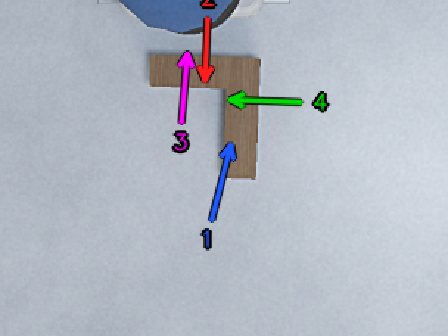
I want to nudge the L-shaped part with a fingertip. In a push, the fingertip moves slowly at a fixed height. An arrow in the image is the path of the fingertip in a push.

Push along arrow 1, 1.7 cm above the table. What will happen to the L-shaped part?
It slides, and turns counterclockwise by about 10° (seen from above).
